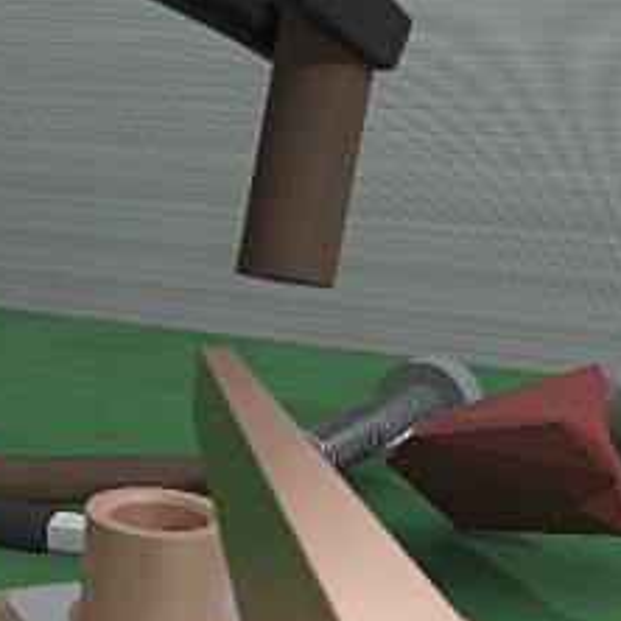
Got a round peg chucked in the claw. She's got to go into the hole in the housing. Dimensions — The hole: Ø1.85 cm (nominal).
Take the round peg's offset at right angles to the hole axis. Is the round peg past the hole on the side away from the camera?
No
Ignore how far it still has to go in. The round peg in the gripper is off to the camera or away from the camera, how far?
To the camera, 7 mm.
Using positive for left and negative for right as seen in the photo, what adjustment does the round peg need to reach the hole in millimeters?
+18 mm
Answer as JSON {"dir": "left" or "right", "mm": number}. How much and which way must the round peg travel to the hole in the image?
{"dir": "left", "mm": 18}
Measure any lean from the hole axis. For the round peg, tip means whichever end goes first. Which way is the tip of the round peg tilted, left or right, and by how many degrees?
Left, 5 degrees
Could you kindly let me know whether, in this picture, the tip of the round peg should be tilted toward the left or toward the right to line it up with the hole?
The tip should be tilted toward the right.
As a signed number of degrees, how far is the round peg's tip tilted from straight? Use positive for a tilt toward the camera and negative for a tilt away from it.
+12°
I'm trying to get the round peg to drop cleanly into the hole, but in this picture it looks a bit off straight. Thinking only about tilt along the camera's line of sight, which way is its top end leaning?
Away from the camera
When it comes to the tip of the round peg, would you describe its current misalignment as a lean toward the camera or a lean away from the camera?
Toward
